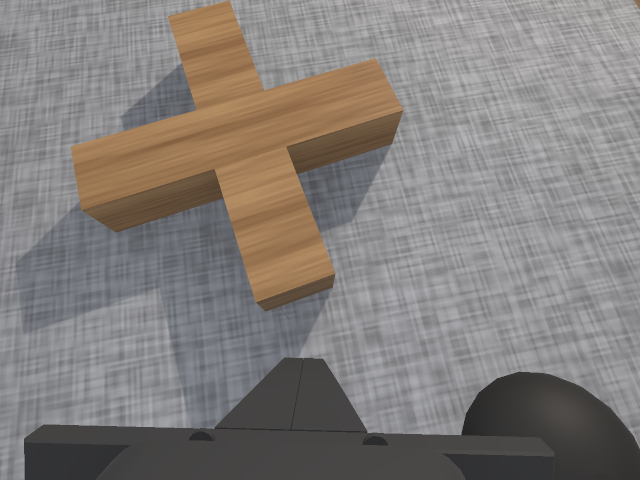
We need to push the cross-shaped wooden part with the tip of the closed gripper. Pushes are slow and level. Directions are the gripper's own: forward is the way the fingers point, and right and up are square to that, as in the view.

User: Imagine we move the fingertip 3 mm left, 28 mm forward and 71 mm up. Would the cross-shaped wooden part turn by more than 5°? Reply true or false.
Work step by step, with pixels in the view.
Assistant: The push goes from (303, 367) to (303, 181).
In the view, it goes mostly up.
The center of mass is at (246, 145). Projected to the push's height, it's at (247, 150).
The push's line passes right of the center of mass.
Pushing up, right of the center of mass, turns it counterclockwise.
Answer: true
